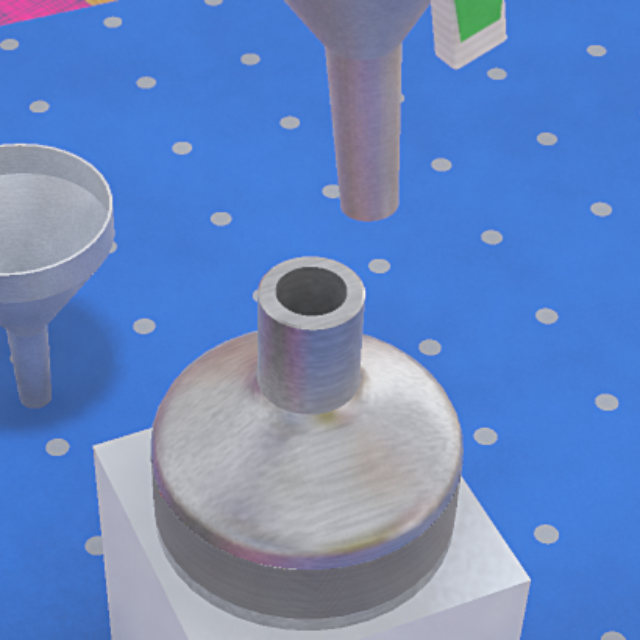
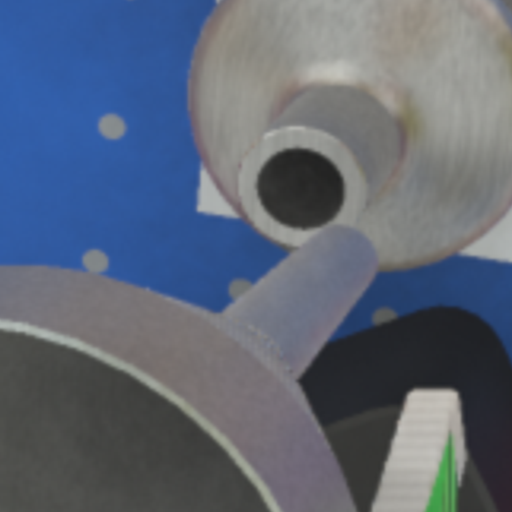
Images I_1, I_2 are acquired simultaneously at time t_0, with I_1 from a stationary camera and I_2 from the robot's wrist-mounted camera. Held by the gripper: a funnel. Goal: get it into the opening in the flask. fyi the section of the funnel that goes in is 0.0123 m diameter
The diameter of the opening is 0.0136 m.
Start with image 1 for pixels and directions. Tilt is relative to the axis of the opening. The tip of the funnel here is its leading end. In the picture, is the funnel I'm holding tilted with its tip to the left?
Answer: No
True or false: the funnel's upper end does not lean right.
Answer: true
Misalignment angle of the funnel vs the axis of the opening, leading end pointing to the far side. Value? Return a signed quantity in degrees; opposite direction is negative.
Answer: -5
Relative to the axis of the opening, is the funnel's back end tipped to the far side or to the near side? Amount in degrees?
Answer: far side, 5°
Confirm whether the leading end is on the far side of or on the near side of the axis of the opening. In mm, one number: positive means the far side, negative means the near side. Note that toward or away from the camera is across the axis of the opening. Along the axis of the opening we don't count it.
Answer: -10.6
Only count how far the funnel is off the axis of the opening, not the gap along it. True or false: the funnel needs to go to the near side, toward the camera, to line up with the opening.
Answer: False
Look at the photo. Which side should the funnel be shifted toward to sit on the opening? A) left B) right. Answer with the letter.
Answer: A
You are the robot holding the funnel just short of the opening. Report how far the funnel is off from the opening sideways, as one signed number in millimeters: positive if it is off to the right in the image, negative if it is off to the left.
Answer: +9.6 mm
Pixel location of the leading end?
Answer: [369, 204]
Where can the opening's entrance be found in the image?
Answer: [311, 291]
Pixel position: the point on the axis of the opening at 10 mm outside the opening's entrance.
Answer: [312, 250]
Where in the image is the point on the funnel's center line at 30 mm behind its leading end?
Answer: [363, 47]
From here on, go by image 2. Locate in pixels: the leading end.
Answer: [342, 258]
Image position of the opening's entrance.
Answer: [301, 189]
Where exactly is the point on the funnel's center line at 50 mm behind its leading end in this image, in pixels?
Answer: [155, 456]
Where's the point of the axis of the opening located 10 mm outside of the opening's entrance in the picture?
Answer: [281, 212]
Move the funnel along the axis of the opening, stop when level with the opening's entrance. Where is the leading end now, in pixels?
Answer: [393, 180]
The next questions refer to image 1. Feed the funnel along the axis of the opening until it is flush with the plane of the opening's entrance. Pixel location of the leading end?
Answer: [361, 332]
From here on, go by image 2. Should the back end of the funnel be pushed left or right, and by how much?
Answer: Right, 7°
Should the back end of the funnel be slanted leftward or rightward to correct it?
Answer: It should be slanted rightward.
